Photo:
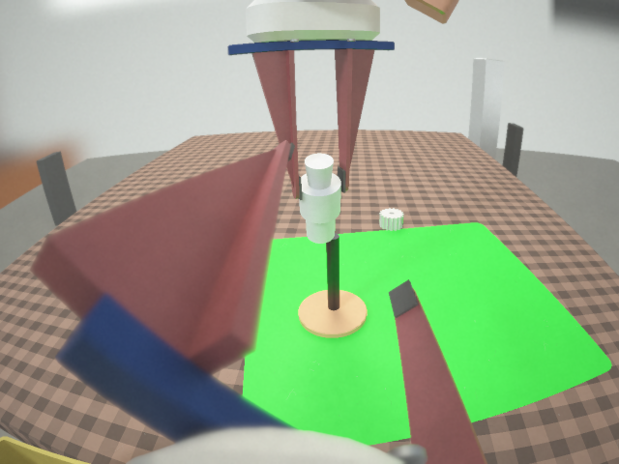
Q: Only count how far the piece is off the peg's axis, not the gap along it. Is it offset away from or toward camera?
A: Toward
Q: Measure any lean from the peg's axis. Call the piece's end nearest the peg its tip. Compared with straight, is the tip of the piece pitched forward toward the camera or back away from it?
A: The tip is pitched back away from the camera.
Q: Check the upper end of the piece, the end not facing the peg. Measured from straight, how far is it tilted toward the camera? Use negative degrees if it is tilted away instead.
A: 16°
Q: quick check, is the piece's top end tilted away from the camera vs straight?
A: no
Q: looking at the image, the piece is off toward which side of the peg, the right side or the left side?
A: the left side
